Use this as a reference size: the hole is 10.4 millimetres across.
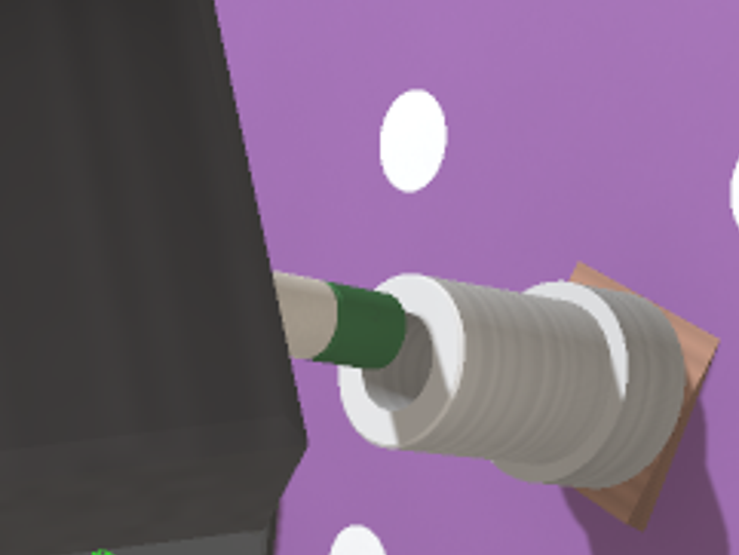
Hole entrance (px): (396, 361)
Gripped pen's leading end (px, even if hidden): (383, 332)
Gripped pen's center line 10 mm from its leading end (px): (314, 320)
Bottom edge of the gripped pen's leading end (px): (378, 361)
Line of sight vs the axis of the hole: 46°
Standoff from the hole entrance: 2.5 mm
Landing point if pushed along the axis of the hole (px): (401, 335)
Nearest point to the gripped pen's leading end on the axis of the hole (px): (378, 358)
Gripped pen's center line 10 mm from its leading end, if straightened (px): (311, 321)

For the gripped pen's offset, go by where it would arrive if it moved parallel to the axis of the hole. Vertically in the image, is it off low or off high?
High

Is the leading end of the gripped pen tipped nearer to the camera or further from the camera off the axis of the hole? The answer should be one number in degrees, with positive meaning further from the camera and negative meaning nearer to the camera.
3
